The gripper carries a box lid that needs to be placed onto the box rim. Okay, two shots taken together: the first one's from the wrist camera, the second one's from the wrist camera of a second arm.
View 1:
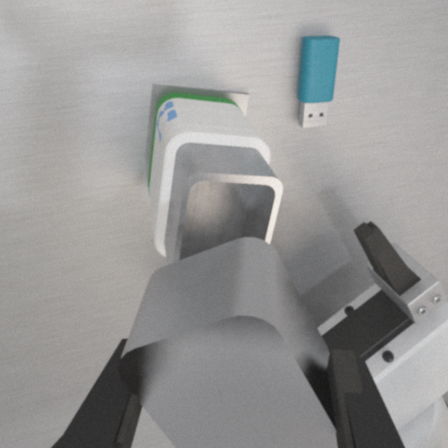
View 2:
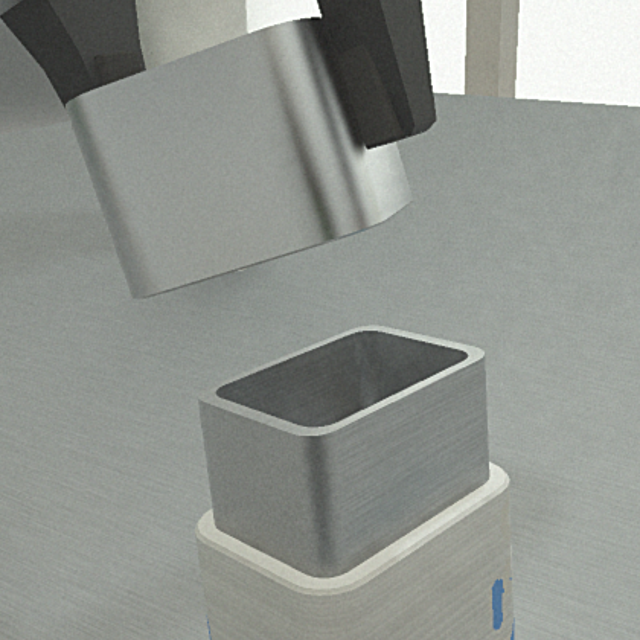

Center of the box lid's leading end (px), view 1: (240, 321)
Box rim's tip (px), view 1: (225, 237)
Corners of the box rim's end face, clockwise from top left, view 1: (185, 171), (285, 178), (258, 293), (168, 294)
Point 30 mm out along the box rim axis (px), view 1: (250, 308)
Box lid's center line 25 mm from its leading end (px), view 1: (235, 409)
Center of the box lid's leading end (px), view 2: (288, 245)
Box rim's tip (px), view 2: (344, 372)
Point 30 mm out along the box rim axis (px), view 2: (329, 186)
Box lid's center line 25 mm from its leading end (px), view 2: (232, 76)
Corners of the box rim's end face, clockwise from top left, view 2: (186, 395), (367, 322), (495, 351), (313, 441)
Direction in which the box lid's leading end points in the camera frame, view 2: [0.30, 0.95, 0.13]
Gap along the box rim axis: 23 mm
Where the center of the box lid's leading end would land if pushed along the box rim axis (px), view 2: (302, 395)
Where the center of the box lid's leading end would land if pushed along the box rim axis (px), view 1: (223, 266)
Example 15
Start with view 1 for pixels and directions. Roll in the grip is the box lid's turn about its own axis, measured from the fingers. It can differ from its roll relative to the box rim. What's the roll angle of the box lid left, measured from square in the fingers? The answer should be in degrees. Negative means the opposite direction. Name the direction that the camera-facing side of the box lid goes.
28
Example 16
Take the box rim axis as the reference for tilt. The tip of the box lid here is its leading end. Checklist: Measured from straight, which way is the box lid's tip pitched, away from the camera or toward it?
The tip is pitched 4° away from the camera.
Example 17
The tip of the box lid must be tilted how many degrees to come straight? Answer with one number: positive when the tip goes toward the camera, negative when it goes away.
+4°
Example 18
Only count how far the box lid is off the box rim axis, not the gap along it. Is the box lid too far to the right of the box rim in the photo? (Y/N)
N
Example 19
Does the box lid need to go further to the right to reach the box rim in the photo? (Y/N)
Y
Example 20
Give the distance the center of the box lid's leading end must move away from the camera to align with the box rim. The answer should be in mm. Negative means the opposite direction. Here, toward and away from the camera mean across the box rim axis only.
-10
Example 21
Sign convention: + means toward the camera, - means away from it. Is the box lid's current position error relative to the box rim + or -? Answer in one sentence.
The error is -.
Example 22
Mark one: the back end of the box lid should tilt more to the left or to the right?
right
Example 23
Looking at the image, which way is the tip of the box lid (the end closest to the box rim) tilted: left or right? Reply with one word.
right
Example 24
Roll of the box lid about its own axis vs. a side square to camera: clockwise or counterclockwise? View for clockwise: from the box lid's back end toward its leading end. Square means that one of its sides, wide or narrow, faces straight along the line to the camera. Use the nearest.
Counterclockwise
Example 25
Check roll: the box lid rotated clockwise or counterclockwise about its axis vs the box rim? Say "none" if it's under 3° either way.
Counterclockwise
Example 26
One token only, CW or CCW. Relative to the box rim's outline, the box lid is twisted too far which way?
CCW
